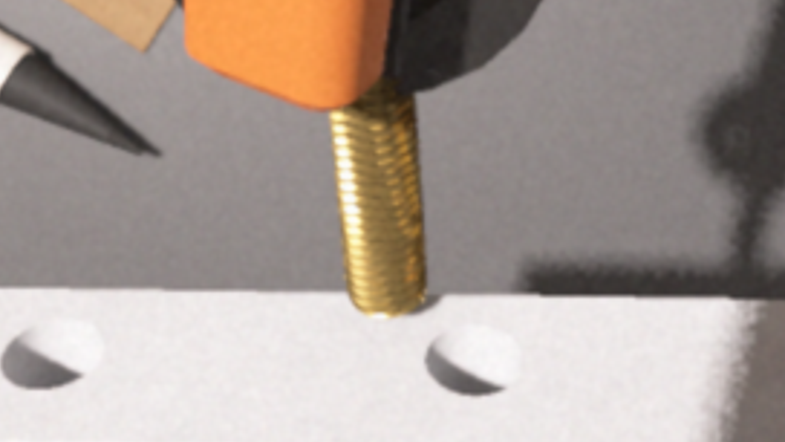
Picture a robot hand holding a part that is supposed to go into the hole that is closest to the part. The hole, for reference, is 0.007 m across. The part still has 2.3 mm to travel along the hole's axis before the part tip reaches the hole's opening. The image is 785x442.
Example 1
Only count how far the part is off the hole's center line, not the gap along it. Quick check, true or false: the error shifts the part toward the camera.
False
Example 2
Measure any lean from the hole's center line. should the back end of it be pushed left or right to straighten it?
right
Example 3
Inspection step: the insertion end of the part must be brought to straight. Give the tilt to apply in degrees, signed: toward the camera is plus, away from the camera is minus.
7°
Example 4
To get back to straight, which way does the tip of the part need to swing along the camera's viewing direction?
Toward the camera
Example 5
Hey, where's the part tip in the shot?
(387, 289)
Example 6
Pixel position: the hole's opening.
(474, 359)
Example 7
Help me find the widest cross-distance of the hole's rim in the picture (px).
99 px
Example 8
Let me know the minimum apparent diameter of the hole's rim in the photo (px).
71 px
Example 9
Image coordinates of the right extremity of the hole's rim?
(523, 360)
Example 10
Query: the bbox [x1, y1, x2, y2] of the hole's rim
[424, 325, 523, 396]
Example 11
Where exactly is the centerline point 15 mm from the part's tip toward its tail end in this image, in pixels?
(374, 125)
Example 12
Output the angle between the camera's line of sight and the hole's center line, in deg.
48°
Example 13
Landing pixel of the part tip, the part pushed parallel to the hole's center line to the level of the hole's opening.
(387, 315)
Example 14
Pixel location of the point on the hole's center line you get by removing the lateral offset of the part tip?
(475, 333)
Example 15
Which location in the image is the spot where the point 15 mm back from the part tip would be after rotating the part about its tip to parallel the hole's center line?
(388, 109)
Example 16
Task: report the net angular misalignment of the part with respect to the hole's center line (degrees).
7°
